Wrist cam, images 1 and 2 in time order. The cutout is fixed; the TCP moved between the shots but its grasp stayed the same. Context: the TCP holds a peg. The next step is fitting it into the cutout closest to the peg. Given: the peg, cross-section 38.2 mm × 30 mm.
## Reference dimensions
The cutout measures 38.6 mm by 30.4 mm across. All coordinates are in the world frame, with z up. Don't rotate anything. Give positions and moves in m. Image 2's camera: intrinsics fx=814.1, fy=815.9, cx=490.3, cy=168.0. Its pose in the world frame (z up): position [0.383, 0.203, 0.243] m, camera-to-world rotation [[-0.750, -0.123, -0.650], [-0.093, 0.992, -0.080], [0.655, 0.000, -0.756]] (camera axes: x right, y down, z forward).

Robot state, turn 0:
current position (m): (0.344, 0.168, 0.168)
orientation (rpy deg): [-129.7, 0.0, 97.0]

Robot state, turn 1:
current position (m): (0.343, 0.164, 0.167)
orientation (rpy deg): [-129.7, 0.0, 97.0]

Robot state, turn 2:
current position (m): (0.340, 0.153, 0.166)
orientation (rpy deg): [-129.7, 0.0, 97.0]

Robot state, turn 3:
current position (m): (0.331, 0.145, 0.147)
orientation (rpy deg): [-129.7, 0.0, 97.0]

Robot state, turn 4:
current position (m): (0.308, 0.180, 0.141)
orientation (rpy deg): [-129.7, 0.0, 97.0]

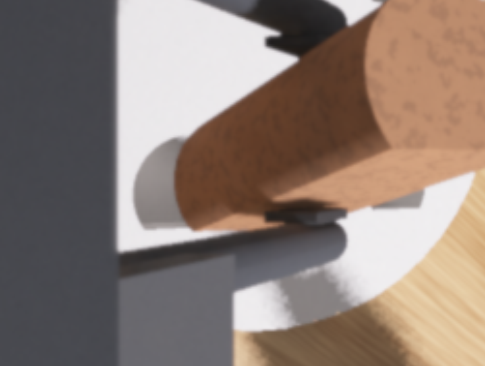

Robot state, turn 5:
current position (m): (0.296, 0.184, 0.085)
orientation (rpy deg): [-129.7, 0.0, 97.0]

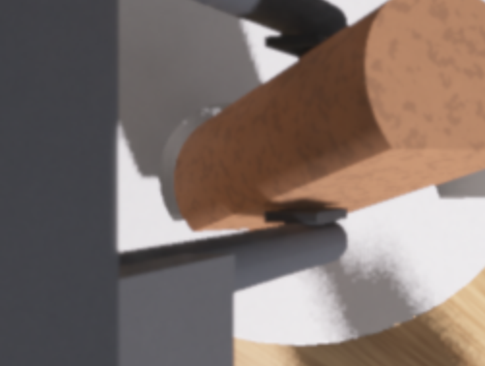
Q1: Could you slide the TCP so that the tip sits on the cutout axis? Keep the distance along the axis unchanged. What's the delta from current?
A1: (-0.001, -0.002, 0.000)

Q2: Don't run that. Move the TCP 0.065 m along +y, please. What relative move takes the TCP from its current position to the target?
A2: (0.000, 0.065, 0.000)

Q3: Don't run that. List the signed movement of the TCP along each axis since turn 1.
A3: (-0.047, 0.020, -0.082)
